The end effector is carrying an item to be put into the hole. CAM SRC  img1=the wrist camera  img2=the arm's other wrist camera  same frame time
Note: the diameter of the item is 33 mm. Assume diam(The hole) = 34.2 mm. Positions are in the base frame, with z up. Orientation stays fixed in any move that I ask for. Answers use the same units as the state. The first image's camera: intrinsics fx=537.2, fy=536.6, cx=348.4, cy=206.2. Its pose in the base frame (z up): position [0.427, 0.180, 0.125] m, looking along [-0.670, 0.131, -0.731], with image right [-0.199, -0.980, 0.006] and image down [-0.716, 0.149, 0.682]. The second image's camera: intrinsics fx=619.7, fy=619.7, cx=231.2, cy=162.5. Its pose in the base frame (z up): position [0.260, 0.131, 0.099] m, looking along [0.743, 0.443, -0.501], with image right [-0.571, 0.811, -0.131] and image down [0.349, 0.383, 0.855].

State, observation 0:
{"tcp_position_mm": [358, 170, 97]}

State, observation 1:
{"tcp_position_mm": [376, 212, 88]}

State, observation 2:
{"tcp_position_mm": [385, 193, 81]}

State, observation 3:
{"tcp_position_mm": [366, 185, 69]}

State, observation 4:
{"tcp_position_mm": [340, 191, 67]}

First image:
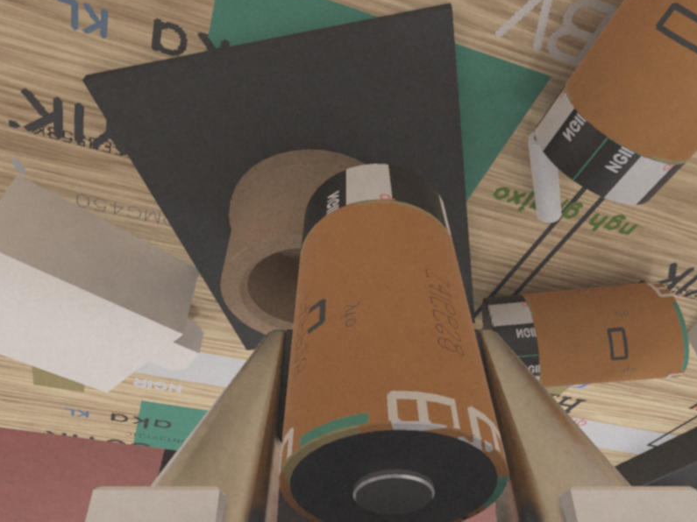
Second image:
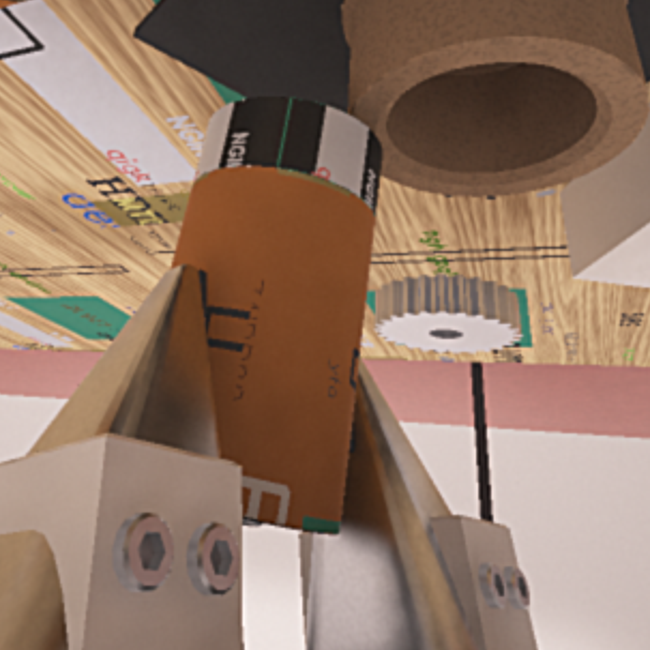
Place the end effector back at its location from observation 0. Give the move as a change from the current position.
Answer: [18, -21, 30]
